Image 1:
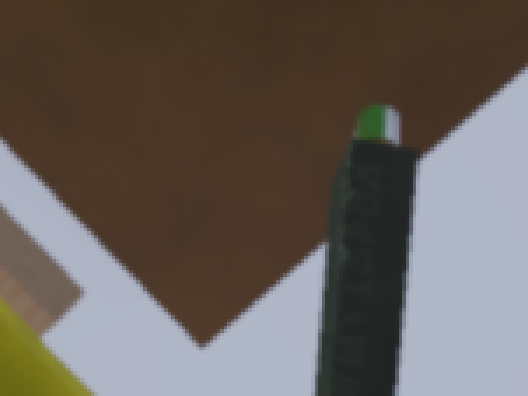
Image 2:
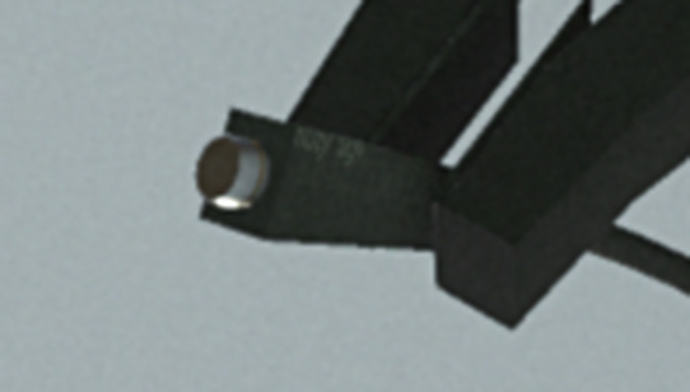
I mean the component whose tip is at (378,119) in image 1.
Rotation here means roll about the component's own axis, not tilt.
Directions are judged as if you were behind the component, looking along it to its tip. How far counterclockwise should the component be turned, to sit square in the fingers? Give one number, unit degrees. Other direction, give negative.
11
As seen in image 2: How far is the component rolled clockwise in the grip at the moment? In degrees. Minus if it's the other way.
-11
